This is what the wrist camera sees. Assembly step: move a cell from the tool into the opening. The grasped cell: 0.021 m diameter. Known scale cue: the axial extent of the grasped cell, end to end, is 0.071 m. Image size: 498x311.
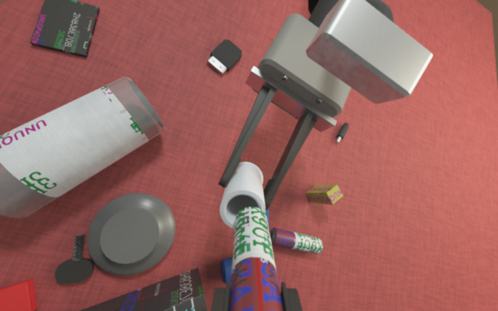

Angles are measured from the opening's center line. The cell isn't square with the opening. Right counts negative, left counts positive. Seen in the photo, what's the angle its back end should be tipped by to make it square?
1.6°

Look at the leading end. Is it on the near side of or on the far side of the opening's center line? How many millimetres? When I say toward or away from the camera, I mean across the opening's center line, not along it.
6.9 mm to the far side

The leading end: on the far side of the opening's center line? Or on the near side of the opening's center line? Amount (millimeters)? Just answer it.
6.9 mm to the far side
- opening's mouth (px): (242, 210)
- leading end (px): (251, 220)
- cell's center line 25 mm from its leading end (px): (252, 248)
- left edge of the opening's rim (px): (225, 210)
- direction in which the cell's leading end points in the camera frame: [-0.03, -0.29, 0.96]
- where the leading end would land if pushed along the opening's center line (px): (251, 220)
